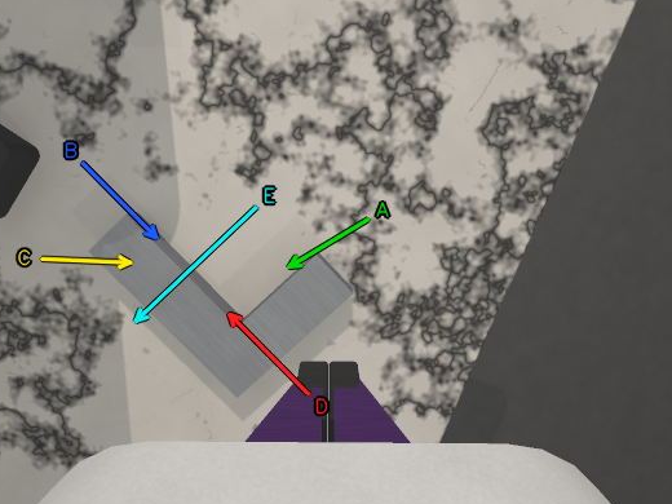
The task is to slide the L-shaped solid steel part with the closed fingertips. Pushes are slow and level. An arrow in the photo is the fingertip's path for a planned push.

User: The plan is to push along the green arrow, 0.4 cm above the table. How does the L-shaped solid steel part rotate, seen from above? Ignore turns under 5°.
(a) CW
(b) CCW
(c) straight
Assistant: c
